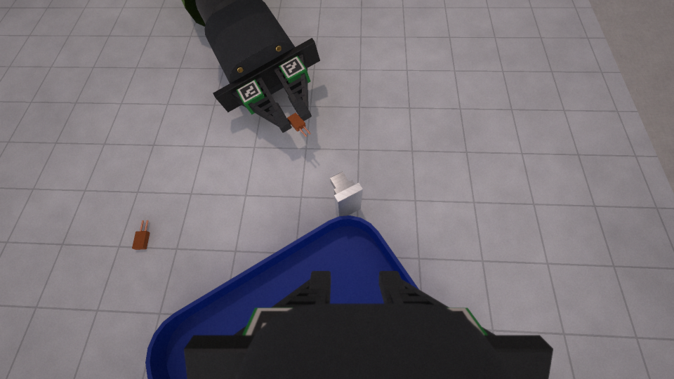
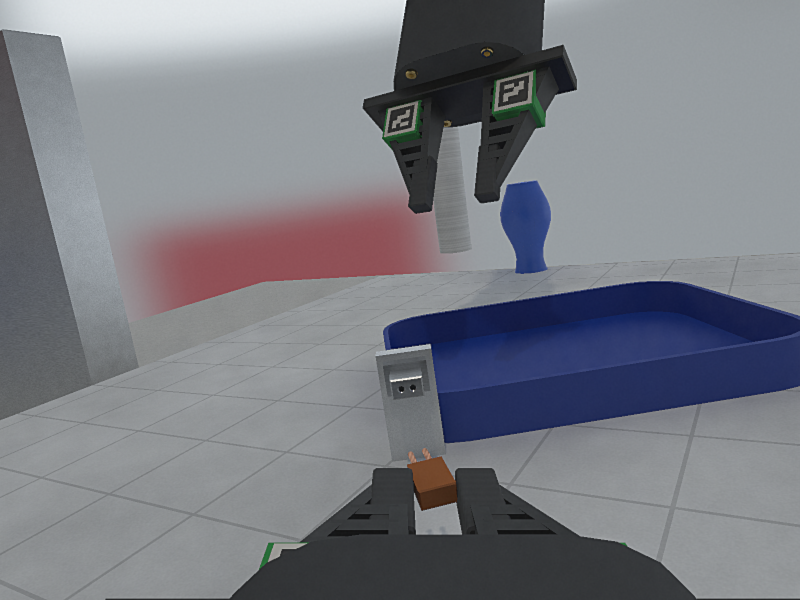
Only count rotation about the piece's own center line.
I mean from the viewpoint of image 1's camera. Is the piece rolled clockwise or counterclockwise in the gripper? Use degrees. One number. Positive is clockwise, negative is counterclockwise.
10
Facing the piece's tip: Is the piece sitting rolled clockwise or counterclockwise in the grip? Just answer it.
Clockwise
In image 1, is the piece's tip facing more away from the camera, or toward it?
Toward
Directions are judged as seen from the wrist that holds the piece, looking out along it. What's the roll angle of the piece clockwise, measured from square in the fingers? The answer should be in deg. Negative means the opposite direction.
-10
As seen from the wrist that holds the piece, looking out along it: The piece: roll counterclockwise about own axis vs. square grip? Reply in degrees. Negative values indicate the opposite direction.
10
